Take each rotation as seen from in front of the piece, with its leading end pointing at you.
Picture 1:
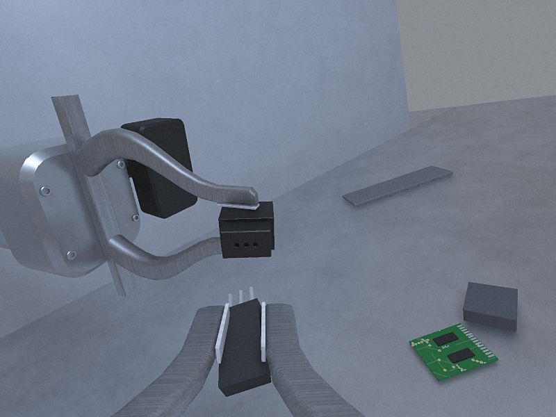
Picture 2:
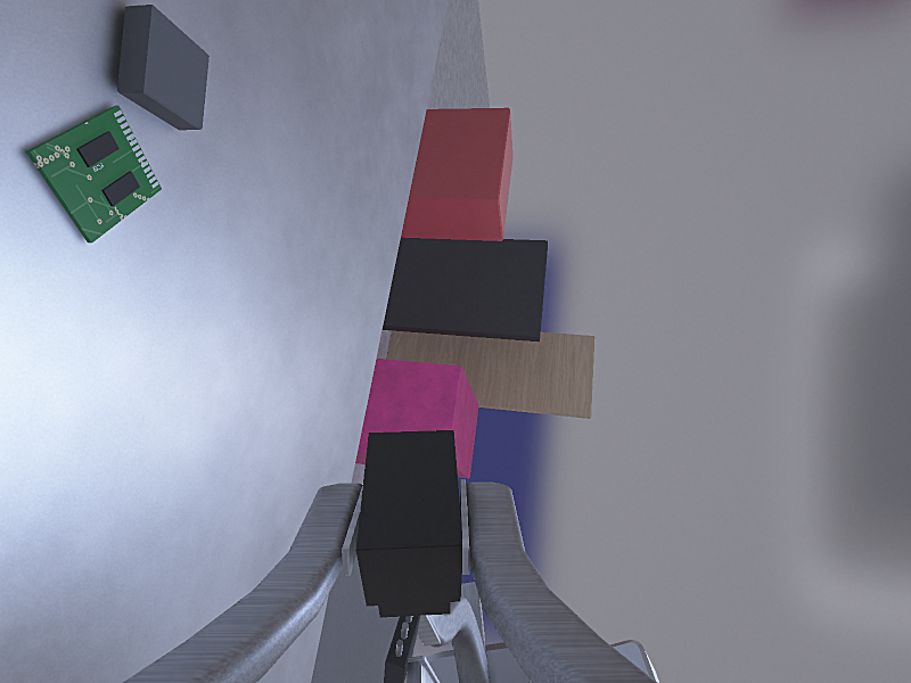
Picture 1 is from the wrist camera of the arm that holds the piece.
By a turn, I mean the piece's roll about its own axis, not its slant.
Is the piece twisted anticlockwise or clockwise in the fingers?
Clockwise
